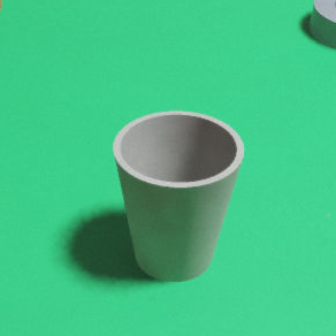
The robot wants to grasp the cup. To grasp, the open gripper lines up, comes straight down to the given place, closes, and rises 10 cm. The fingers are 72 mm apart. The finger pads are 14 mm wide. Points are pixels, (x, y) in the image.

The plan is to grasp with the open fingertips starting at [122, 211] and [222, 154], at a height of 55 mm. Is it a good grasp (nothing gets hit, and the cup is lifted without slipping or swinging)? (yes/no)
yes
